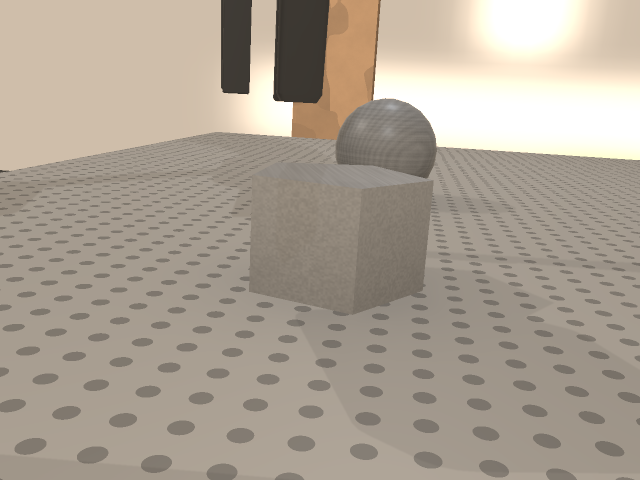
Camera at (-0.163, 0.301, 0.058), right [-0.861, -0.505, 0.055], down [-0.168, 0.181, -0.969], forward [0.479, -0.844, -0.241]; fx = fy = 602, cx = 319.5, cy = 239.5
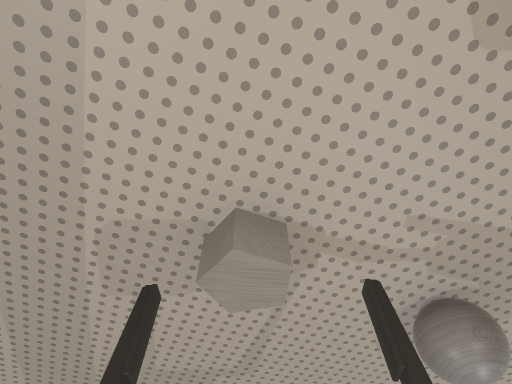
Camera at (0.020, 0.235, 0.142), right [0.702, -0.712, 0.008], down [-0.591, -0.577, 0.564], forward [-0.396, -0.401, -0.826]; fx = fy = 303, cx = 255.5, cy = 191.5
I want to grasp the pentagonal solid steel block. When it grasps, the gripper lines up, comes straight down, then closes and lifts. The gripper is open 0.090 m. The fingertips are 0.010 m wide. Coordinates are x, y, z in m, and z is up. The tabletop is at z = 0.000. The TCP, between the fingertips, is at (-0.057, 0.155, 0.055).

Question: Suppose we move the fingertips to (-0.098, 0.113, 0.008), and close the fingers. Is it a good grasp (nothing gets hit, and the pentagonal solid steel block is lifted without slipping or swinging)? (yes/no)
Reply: no

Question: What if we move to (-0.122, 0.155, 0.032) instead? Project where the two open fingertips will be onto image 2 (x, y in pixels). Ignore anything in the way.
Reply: (106, 308) and (258, 305)

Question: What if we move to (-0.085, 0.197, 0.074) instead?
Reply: (8, 318) and (249, 312)
